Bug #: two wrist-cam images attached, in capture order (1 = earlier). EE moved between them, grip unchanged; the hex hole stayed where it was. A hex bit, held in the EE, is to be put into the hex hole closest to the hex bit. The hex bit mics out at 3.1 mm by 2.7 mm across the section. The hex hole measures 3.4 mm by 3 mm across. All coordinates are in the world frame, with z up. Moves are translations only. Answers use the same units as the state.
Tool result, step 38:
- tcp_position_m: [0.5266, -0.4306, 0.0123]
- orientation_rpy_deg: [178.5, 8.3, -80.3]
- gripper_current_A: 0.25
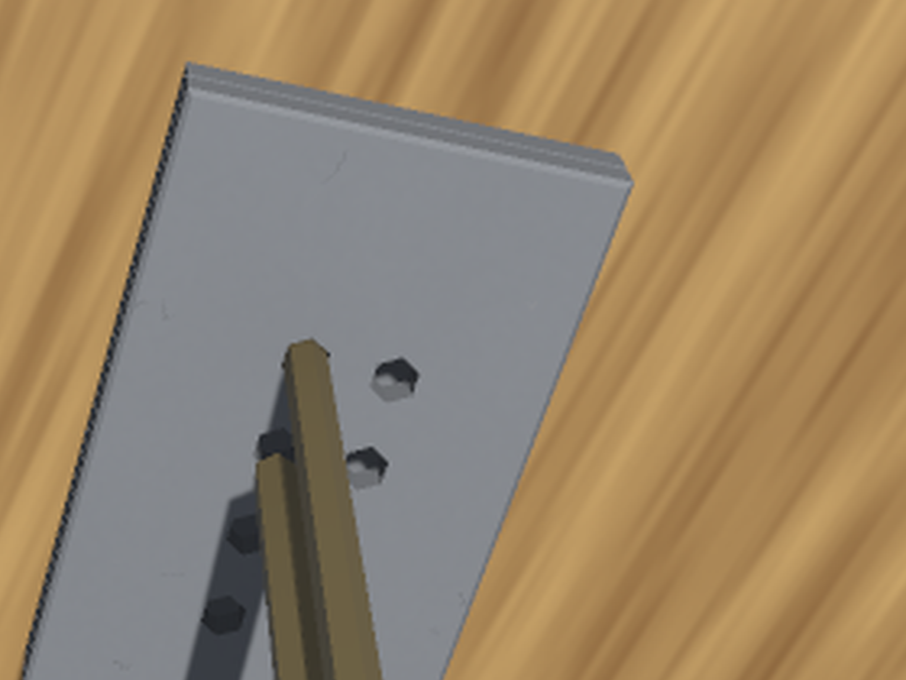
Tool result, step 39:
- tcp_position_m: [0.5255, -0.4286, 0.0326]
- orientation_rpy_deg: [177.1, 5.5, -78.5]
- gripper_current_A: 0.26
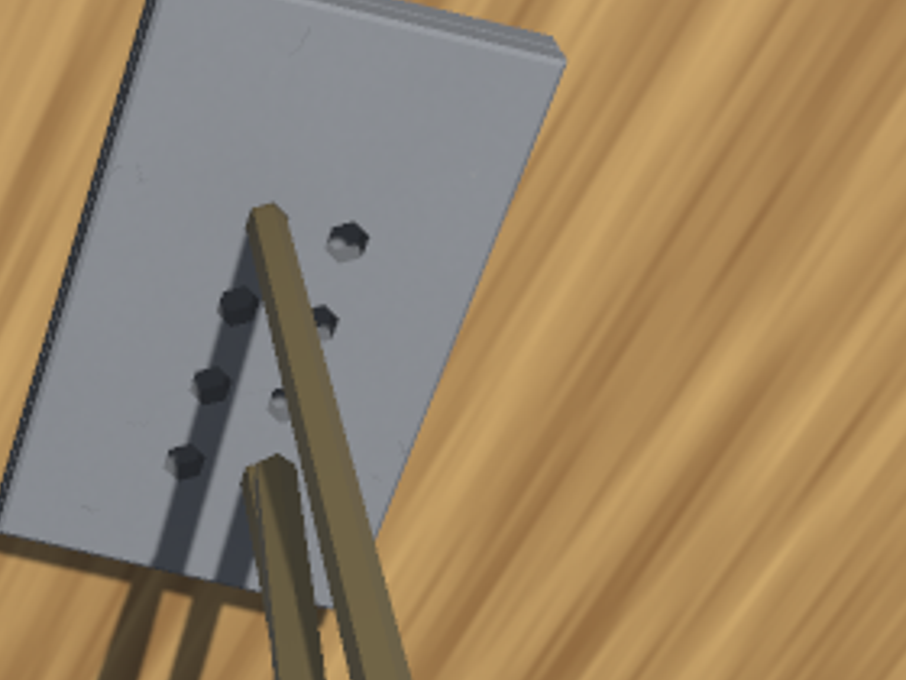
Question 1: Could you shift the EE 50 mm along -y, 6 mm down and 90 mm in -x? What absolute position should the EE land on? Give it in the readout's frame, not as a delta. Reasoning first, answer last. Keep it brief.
Now at [0.5255, -0.4286, 0.0326]
Move by [-0.0900, -0.0500, -0.0060]
x: 0.5255 - 0.0900 = 0.4355
y: -0.4286 - 0.0500 = -0.4786
z: 0.0326 - 0.0060 = 0.0266
Answer: [0.4355, -0.4786, 0.0266]
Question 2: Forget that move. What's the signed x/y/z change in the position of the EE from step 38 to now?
[-0.0011, 0.0020, 0.0203]
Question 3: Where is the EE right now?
[0.5255, -0.4286, 0.0326]
